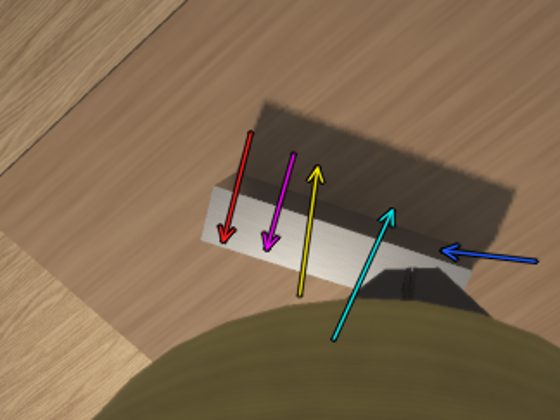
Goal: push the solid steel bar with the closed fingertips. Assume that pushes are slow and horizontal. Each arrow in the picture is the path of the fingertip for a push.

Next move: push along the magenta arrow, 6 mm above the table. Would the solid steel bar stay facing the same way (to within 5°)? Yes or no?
No
